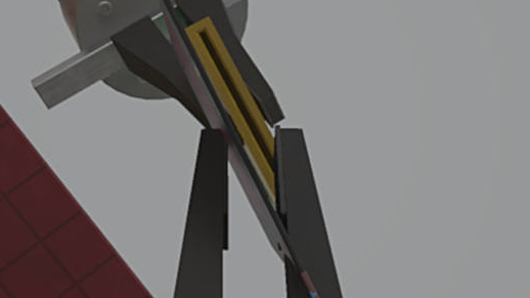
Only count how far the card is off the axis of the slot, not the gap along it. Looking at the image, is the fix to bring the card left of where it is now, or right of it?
The fix is to bring it right.
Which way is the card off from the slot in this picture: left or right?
left
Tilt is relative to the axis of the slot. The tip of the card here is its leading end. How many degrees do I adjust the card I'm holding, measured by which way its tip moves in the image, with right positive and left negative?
2°
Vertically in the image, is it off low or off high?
Low
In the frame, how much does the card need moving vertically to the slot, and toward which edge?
6.1 mm, toward the top edge
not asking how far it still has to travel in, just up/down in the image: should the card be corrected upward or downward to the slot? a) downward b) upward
b
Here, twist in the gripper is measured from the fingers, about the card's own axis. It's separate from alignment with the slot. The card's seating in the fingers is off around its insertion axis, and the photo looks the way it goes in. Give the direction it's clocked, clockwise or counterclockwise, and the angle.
counterclockwise, 26°
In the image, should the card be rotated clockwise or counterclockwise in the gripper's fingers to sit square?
clockwise
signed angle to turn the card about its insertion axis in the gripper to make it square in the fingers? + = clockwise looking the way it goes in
+26°
